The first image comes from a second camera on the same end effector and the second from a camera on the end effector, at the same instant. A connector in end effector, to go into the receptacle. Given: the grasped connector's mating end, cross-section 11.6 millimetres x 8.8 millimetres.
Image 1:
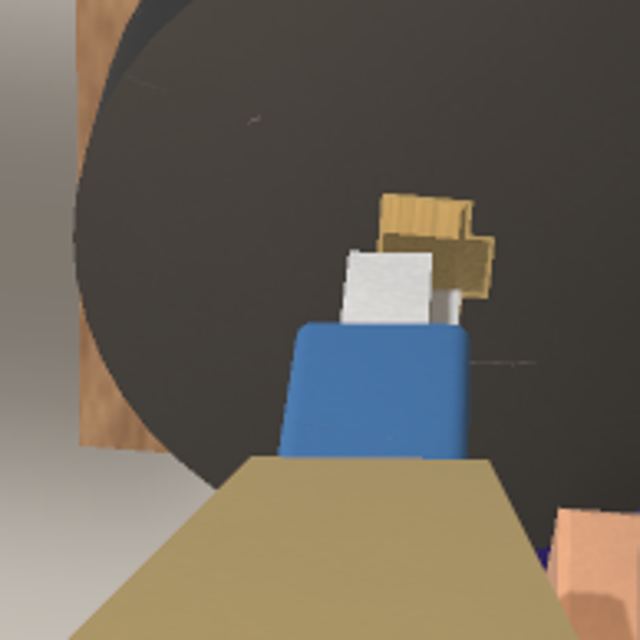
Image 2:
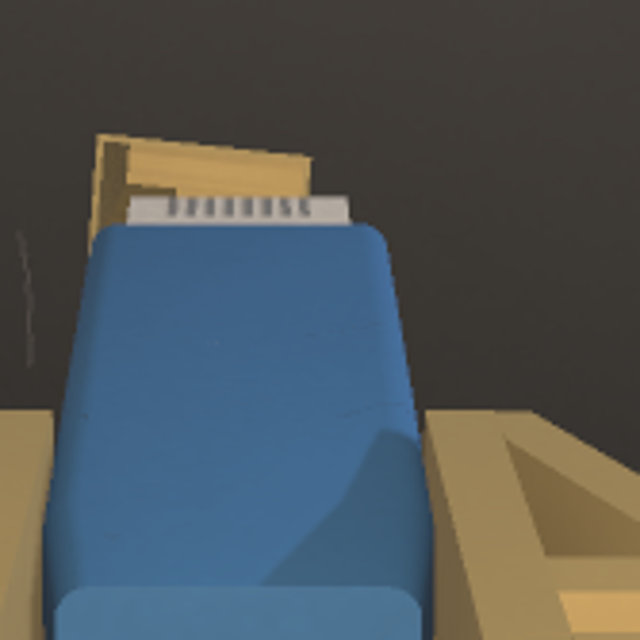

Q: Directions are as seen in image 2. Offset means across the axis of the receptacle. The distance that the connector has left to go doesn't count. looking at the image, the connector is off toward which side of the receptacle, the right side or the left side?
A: the right side
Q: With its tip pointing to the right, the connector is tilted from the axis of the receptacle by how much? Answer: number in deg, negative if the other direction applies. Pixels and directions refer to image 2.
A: -4.8
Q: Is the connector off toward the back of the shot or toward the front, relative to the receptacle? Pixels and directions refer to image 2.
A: Toward the front
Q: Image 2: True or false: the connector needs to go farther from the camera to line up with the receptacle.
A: True
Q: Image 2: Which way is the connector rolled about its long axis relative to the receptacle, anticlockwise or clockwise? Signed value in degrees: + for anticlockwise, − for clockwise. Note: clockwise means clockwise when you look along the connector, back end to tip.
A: 5.0
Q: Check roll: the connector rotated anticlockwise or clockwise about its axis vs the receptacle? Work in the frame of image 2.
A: anticlockwise
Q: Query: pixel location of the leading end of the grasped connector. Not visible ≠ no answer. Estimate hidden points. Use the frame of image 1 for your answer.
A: (391, 316)
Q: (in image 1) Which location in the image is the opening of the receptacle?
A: (421, 261)
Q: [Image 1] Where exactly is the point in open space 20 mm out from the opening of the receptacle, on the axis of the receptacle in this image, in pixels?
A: (414, 387)
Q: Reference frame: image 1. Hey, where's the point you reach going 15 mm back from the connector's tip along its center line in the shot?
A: (384, 404)
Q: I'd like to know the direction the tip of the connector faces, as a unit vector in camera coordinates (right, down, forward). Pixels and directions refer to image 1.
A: [0.00, -0.56, 0.83]
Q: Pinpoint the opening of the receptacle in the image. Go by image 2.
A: (198, 207)
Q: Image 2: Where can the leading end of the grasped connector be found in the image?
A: (238, 254)
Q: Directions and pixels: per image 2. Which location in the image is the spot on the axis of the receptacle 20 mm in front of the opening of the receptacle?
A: (160, 315)
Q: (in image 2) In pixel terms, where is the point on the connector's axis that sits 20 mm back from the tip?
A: (238, 382)
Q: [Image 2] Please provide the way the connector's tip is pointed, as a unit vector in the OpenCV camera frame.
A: [0.00, -0.23, 0.97]
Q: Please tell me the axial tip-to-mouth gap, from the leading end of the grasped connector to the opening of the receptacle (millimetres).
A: 15.1
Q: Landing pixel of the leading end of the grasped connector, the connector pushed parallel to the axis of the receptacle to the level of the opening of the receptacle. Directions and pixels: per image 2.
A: (261, 177)
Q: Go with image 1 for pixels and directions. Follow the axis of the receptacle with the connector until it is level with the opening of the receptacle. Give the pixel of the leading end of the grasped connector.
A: (398, 224)
